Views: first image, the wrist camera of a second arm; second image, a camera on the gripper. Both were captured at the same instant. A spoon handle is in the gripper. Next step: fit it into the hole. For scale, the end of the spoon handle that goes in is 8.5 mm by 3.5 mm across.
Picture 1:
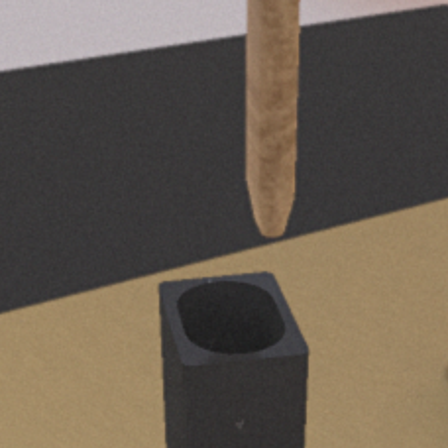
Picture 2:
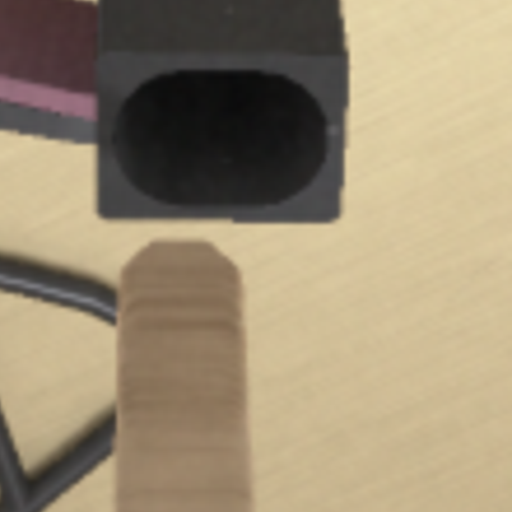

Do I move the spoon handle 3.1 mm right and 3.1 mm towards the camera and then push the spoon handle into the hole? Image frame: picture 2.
Yes. It's already straight, so go ahead.
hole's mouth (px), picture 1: [230, 315]
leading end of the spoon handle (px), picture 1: [268, 225]
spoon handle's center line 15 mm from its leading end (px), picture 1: [271, 69]
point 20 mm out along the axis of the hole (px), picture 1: [229, 128]
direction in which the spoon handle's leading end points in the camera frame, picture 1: [0.01, 0.79, 0.62]
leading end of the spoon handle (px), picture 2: [180, 253]
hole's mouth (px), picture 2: [220, 139]
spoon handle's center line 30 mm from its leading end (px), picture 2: [184, 484]
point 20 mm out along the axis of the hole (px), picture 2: [226, 271]
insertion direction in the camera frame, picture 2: [-0.01, -0.62, 0.79]
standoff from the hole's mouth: 11.2 mm
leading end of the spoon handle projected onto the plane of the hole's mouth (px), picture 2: [178, 181]
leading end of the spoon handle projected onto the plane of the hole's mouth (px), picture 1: [267, 326]
